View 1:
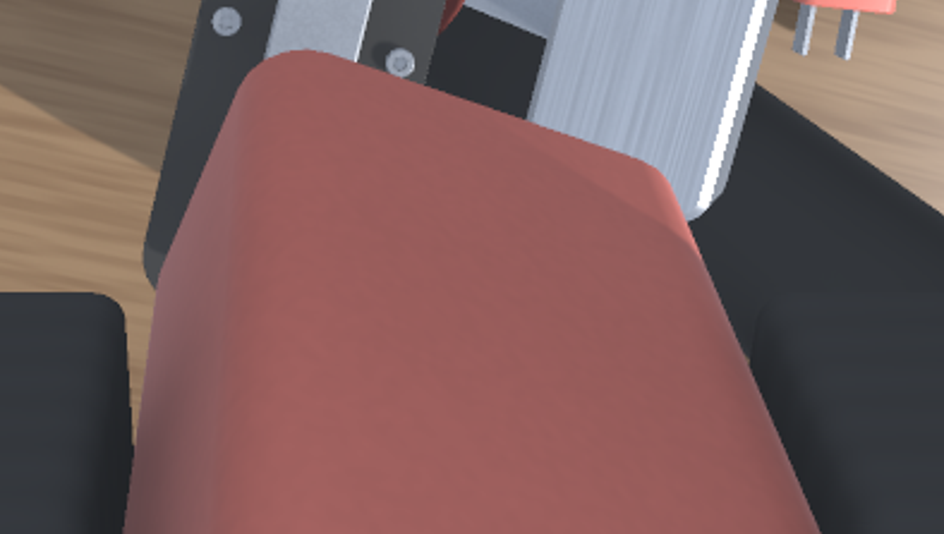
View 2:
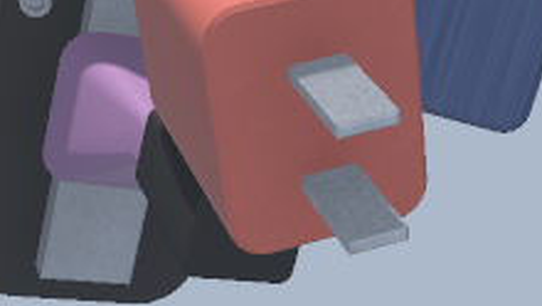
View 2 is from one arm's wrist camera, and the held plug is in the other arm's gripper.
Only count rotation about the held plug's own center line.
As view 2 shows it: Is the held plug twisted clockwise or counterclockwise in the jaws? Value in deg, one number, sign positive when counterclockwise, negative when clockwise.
+21
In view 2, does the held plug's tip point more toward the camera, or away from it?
toward
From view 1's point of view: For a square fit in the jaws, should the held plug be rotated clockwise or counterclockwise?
counterclockwise
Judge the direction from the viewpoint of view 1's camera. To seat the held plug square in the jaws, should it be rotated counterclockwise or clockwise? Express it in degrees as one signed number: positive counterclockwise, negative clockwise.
+21
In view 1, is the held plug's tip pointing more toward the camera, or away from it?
away
